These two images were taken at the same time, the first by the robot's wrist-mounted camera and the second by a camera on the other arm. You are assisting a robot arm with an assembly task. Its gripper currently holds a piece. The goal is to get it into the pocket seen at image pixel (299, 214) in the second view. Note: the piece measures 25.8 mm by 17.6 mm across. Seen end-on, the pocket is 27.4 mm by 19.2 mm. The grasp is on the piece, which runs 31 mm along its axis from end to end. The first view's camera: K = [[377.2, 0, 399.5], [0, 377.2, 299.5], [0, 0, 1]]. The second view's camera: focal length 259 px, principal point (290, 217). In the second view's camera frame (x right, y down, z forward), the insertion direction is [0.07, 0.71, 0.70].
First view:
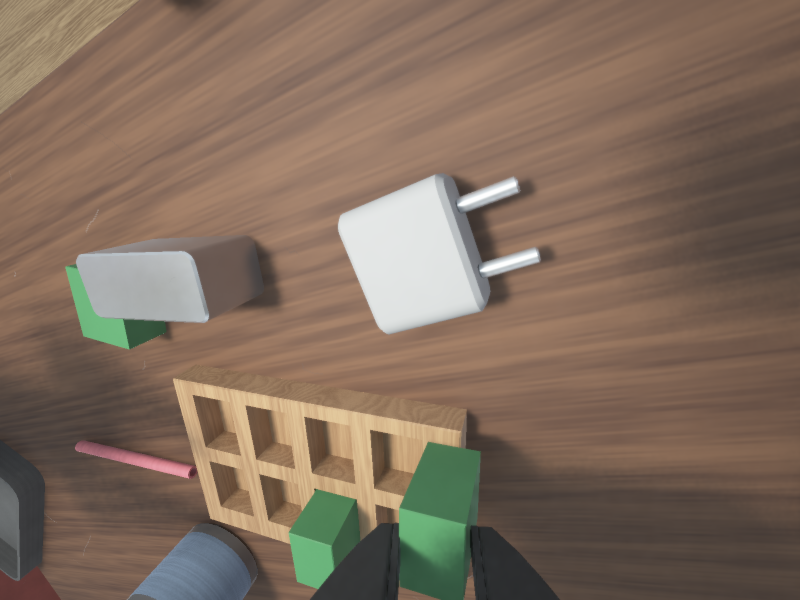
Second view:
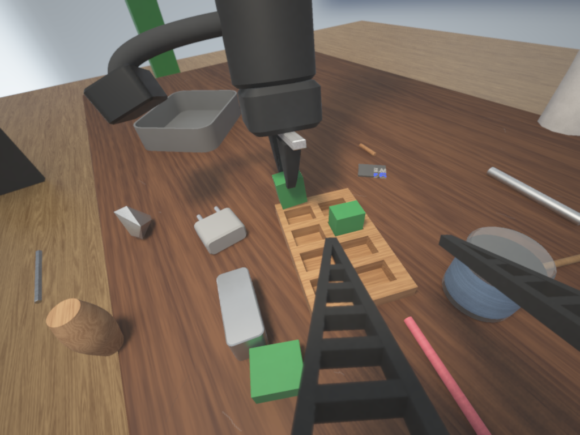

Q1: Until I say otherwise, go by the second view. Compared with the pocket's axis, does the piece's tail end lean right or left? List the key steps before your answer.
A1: Leading end at (292, 200)
10 mm back along its center line: (291, 193)
If it were straight, that would be at (292, 192)
The difference has a component of 1.2 px left
At about 1.01 px/mm, that's 1.2 / 1.01 = 1.2 mm
Its tail end leans asin(1.2 / 10) = 7° that way, so its leading end points right
Answer: Left

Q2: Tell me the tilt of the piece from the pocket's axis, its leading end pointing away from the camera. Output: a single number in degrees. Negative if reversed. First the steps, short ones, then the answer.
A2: If it were straight, the piece would be seen about 49° from end-on
It's seen about 48° from end-on
Its tail end leans 49 - 48 = 1° closer to the camera, so its leading end points farther from the camera
Answer: 1

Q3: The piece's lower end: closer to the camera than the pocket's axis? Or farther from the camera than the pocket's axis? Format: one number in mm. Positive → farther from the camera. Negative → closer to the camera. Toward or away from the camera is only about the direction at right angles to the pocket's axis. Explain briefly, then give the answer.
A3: The second view: leading end at (292, 200), pocket at (299, 214)
The first view: leading end at (452, 479), pocket at (396, 465)
Let g be the gap along the axis, d the offset away from the second view's camera, and s the offset to the right in the second view
s ≈ -5.9 mm
In the second view it looks 15.0 mm out along the axis: 0.72 g + 0.7 d + 0.01 s = 15.0
In the first view it looks 19.1 mm across the axis (right is positive): 0.99 d + 0.11 s = 19.1
Solving: g = 1.5 mm, d = 19.9 mm
Answer: 19.9

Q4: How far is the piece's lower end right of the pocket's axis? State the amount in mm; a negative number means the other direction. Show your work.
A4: Leading end at (292, 200), pocket at (299, 214)
Gap along the axis ≈ 1.6 mm
Pushed straight in, it lands at (292, 201)
Its miss has a component of 6.0 px left
Scale that way ≈ 1.01 px/mm
Offset = 6.0 / 1.01 = 5.9 mm
Answer: -5.9
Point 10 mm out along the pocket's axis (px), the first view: (387, 487)
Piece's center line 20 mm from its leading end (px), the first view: (440, 524)
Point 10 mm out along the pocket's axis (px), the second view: (299, 207)
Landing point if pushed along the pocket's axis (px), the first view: (453, 475)

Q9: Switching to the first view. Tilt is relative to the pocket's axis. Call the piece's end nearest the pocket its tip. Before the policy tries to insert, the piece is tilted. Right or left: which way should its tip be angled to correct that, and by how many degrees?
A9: Left, 2 degrees

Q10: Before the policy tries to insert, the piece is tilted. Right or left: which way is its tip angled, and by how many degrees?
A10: Right, 2 degrees
